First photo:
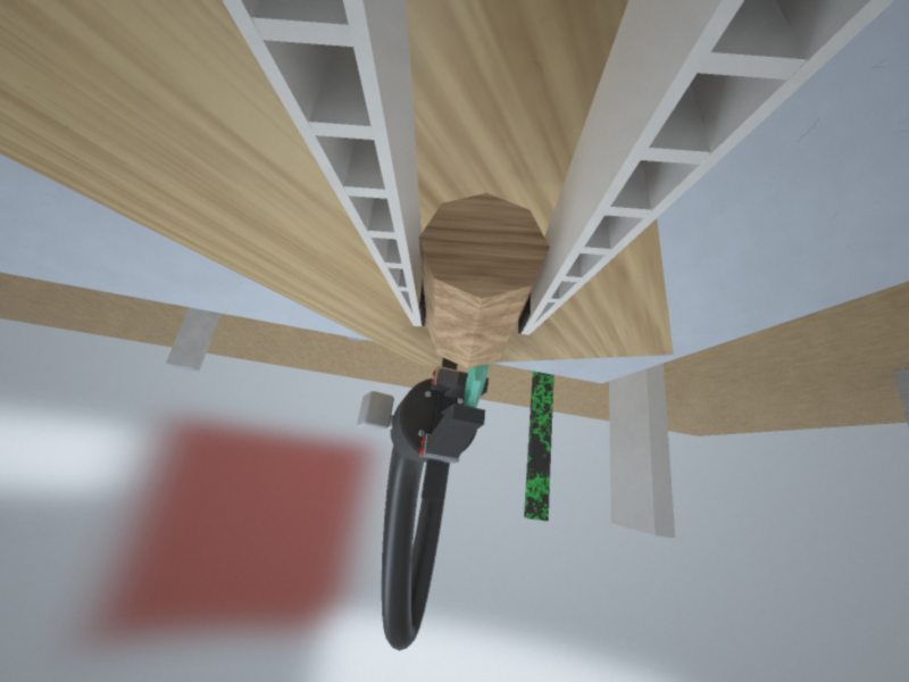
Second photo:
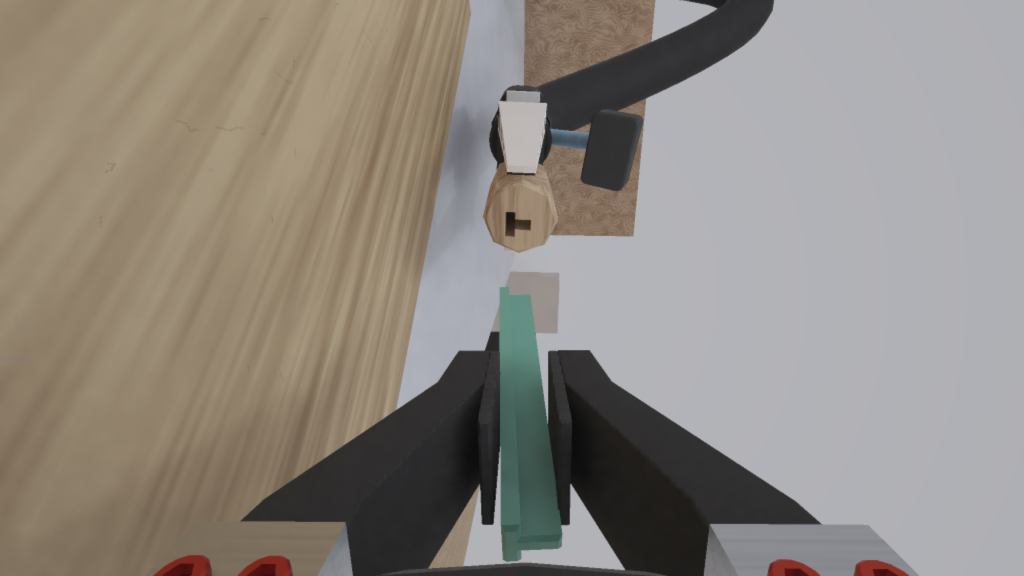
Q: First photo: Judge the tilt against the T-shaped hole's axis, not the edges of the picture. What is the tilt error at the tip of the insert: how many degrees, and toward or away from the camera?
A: 3° away from the camera

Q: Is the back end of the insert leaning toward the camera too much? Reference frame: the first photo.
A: Yes

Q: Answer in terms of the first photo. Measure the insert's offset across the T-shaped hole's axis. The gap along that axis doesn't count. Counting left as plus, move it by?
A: 6 mm

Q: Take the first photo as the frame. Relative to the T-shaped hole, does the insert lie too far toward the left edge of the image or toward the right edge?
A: It lies too far toward the right edge.

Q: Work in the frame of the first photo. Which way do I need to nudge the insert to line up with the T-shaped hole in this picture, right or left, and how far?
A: Left, 6 mm
